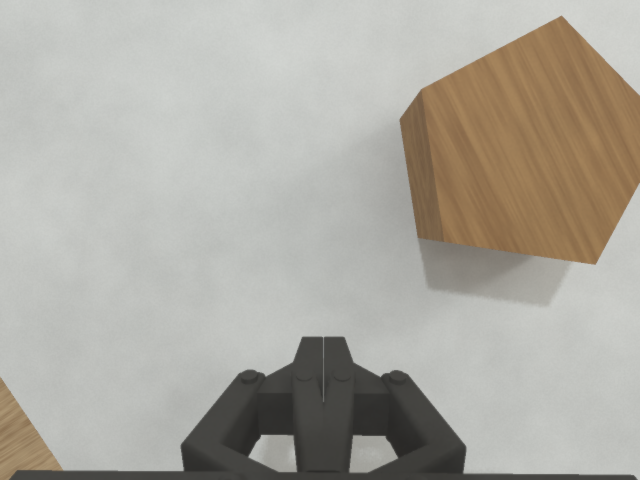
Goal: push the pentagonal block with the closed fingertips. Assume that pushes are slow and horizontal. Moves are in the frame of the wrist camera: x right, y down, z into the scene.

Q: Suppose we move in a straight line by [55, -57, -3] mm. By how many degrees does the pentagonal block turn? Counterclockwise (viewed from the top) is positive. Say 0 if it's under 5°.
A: 0

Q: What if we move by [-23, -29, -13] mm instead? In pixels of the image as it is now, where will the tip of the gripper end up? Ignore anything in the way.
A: [249, 273]
